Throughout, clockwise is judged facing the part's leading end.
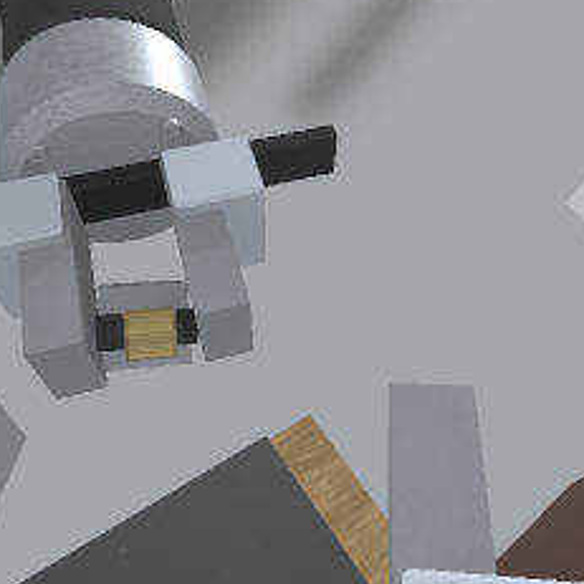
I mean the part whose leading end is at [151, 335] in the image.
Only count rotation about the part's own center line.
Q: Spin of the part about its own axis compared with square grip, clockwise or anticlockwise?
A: clockwise
